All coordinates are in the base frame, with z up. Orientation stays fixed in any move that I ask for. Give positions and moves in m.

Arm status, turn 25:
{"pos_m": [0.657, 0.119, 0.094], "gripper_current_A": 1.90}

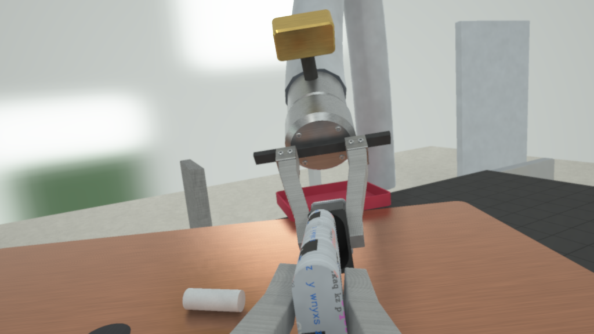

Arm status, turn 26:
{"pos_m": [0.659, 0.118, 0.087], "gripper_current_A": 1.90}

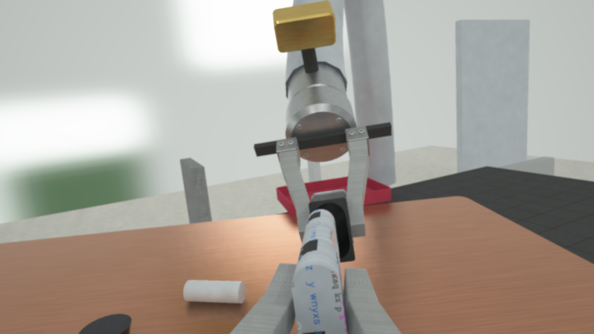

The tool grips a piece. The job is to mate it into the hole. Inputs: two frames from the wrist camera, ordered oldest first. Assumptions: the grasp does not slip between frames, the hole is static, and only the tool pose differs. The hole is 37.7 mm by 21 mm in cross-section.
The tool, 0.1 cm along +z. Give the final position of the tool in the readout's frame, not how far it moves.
[0.659, 0.118, 0.088]

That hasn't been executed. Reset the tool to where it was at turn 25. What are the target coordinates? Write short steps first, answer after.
Now at [0.659, 0.118, 0.087]
Move by [-0.002, 0.001, 0.007]
x: 0.659 - 0.002 = 0.657
y: 0.118 + 0.001 = 0.119
z: 0.087 + 0.007 = 0.094
Answer: [0.657, 0.119, 0.094]
